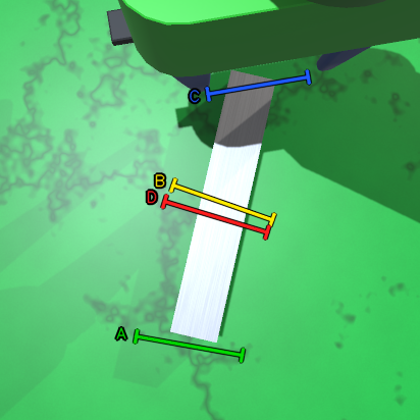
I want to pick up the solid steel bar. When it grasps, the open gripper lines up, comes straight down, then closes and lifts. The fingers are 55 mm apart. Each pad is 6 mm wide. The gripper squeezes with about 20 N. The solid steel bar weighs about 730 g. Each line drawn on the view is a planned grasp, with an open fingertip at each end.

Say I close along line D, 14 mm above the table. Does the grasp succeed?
Yes
